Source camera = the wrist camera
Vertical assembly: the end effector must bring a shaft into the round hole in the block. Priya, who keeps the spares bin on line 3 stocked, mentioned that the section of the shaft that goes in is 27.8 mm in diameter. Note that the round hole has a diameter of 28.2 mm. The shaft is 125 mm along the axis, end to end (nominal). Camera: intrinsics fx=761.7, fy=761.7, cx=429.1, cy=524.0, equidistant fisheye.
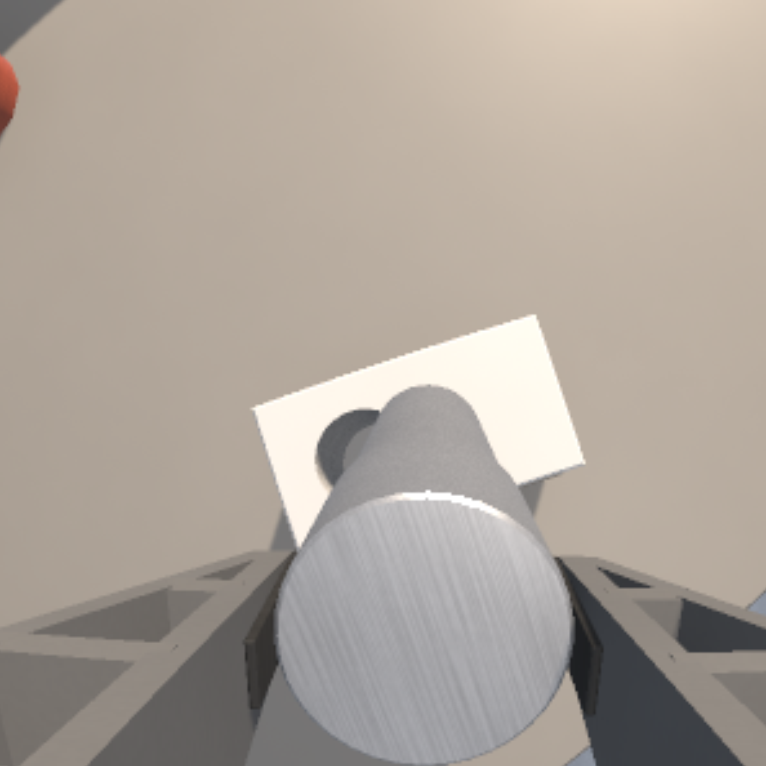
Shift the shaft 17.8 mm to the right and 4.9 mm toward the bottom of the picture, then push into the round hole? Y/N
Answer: No. That move goes the wrong way. Swing the shaft's back end 12 degrees toward the top of the picture, pivoting on its tip. Shift the shaft 17.8 mm to the left and 4.9 mm toward the bottom of the picture. Then slide it straight in.

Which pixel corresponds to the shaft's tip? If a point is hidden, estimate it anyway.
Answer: (427, 438)

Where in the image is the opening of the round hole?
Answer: (364, 459)

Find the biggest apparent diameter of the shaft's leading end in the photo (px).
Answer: 108 px

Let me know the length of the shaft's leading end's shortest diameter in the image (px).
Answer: 105 px

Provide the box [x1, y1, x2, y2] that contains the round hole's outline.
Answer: [315, 408, 415, 509]

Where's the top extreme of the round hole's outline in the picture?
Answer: (364, 408)

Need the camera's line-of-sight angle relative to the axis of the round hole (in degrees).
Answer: 6 degrees

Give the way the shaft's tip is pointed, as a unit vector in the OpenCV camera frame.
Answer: [0.00, -0.27, 0.96]

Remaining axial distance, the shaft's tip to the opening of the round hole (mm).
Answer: Can't tell exactly from nearly end-on: roughly 5 to 27 mm. A side view would settle it.

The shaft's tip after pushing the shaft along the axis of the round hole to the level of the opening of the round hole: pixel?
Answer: (428, 441)
